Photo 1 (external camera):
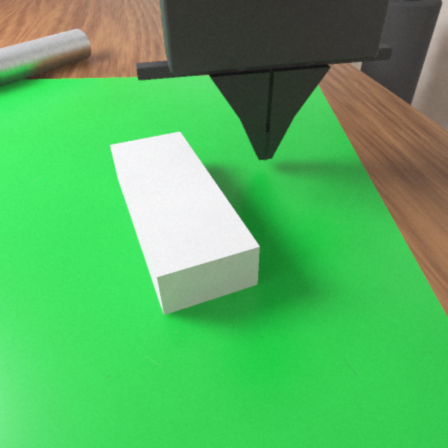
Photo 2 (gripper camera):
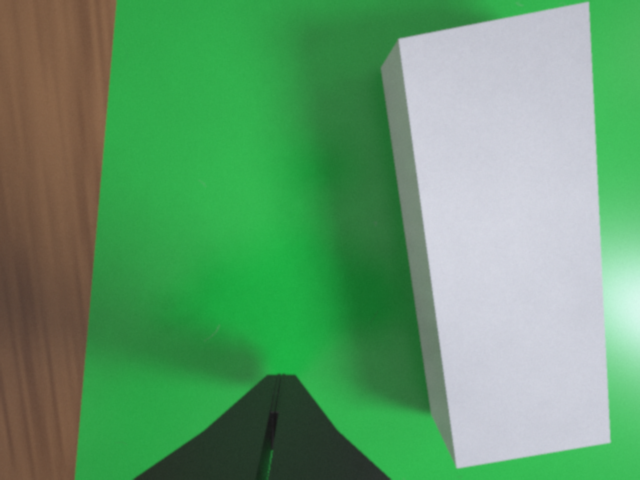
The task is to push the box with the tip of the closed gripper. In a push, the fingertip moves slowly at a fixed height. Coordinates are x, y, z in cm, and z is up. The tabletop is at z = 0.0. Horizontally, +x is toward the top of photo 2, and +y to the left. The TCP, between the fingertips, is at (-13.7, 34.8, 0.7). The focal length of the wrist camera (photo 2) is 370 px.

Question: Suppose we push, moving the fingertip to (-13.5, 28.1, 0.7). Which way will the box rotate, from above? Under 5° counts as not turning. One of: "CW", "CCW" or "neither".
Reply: CCW

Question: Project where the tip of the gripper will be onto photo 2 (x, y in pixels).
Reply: (507, 381)

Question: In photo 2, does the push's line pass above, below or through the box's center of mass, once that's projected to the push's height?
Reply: Below it
